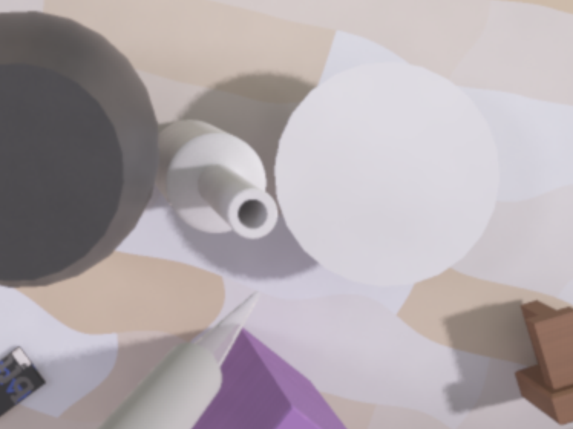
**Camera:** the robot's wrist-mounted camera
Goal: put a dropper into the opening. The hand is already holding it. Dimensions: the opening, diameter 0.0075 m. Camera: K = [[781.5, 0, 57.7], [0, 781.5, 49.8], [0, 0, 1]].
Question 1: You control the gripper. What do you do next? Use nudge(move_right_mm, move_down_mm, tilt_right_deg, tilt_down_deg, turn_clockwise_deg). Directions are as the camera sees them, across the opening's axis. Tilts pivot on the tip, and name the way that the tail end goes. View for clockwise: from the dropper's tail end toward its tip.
nudge(4.8, -12.5, 29, -3, 0)
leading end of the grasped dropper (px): (257, 294)
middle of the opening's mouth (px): (252, 213)
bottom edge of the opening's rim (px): (252, 229)
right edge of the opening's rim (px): (267, 213)
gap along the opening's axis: 23.0 mm
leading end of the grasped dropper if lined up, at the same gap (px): (279, 236)
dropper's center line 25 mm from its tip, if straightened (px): (291, 336)
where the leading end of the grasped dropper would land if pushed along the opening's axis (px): (233, 264)
